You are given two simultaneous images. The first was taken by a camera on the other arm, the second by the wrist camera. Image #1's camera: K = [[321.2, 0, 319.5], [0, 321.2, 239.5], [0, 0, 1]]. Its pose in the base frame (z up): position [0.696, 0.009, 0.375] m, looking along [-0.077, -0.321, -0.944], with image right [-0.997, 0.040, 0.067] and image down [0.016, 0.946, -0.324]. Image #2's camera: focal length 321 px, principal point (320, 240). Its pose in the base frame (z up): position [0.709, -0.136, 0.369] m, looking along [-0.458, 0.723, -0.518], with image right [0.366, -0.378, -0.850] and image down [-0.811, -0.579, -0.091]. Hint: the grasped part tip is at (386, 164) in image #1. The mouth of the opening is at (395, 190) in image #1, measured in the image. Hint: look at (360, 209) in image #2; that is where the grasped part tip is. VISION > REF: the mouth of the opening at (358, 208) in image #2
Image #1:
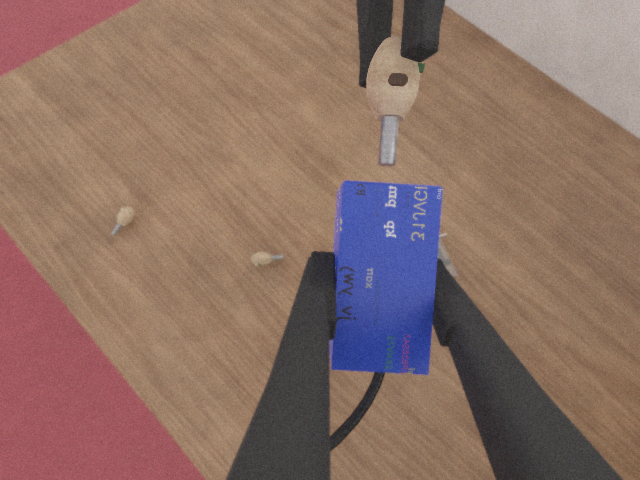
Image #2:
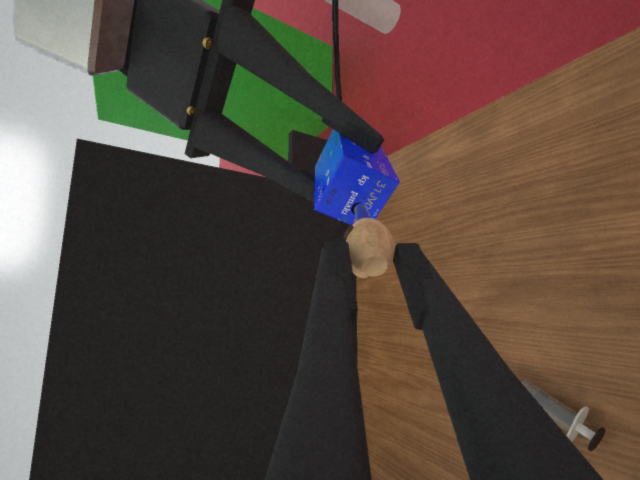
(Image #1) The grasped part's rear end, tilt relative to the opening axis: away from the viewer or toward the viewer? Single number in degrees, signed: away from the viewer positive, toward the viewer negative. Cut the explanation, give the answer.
0
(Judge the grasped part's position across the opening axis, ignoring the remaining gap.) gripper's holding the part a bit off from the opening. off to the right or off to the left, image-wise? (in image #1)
to the left
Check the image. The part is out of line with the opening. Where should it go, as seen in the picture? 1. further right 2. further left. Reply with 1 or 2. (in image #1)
1
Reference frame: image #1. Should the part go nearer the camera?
No
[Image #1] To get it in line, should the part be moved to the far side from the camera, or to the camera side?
To the far side from the camera, 2 mm.
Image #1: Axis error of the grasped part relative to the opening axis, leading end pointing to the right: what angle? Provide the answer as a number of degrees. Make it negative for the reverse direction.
0
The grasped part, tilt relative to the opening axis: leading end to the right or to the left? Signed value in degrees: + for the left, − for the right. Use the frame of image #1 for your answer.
0
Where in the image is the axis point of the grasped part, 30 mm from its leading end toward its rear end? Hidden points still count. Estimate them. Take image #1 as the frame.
(393, 65)
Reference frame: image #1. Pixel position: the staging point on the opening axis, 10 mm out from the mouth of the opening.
(397, 158)
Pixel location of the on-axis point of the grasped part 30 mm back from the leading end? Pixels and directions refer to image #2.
(371, 254)
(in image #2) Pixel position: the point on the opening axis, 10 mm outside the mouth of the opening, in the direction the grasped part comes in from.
(360, 220)
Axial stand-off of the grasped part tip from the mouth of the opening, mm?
7 mm
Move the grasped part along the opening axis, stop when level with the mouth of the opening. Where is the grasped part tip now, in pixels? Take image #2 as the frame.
(358, 200)
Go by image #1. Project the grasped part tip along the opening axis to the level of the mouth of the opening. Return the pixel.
(385, 189)
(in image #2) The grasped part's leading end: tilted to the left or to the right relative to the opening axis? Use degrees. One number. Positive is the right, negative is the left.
0
